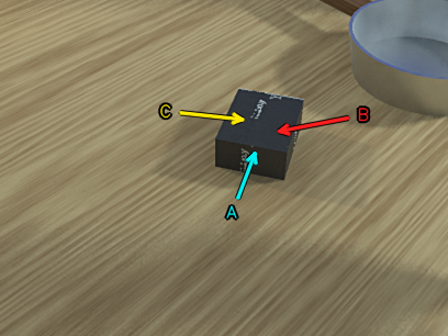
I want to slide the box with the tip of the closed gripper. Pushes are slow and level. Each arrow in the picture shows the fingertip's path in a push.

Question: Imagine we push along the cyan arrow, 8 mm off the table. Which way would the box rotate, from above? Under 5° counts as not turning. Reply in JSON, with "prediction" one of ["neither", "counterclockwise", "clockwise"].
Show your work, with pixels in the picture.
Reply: The push goes from (238, 197) to (254, 153).
In the picture, it goes mostly up.
The center of mass is at (260, 132). Projected to the push's height, it's at (260, 138).
The push's line passes through the center of mass.
Pushing up, through the center of mass, slides it with almost no turn.
Answer: {"prediction": "neither"}
